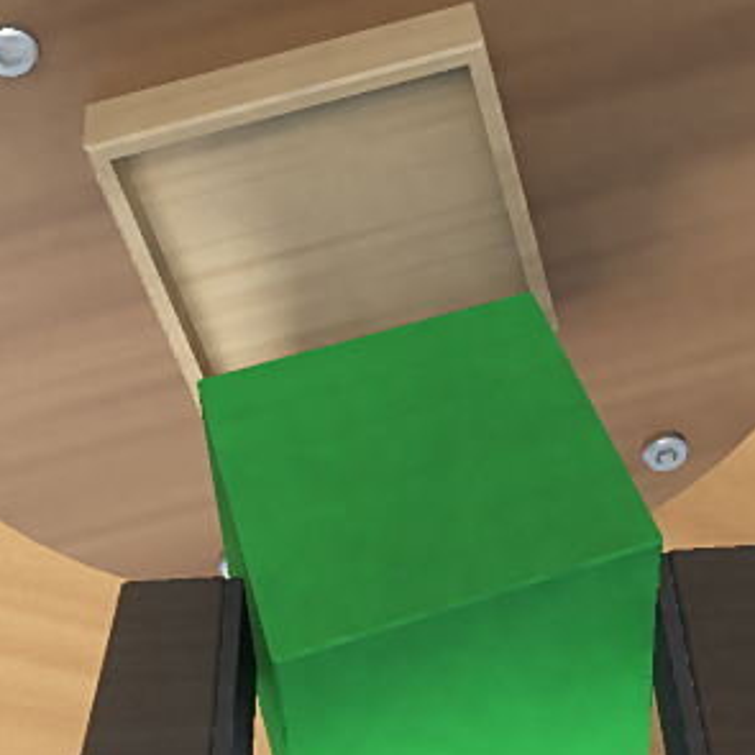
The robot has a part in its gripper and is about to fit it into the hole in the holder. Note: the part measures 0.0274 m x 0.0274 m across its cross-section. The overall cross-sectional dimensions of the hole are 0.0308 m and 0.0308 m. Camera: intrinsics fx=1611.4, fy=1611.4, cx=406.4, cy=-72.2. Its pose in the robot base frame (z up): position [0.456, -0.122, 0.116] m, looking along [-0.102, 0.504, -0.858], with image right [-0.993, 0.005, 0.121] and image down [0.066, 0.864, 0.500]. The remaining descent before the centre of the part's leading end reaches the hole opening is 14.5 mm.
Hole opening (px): (335, 247)
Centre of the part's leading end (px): (376, 449)
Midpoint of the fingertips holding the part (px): (449, 612)
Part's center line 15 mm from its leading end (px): (433, 600)
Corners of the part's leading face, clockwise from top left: (195, 378), (530, 288), (531, 510), (232, 600)
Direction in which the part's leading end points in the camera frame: [-0.30, -0.50, 0.81]
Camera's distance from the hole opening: 14.4 cm
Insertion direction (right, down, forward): [-0.12, -0.50, 0.86]
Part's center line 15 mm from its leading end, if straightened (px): (397, 604)
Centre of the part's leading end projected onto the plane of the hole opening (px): (359, 325)

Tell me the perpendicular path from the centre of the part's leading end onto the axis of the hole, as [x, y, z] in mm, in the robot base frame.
[1.9, -9.5, 0.0]

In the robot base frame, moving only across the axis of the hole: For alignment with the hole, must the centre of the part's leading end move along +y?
No

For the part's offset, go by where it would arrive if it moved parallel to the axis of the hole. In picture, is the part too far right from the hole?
Yes

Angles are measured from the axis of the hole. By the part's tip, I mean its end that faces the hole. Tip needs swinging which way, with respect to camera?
Away from the camera.

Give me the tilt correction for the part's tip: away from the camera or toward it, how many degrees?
Away from the camera, 2°

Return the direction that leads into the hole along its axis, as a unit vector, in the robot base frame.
[0.00, 0.00, -1.00]

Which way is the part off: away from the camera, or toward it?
away

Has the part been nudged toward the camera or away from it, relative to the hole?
Away from it

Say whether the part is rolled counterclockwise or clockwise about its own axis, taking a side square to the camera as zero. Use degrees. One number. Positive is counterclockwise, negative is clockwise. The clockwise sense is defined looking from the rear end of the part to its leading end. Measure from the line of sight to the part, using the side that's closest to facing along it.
-11

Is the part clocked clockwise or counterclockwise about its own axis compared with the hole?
Clockwise

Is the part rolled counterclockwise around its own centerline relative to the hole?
No

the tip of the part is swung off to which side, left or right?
left
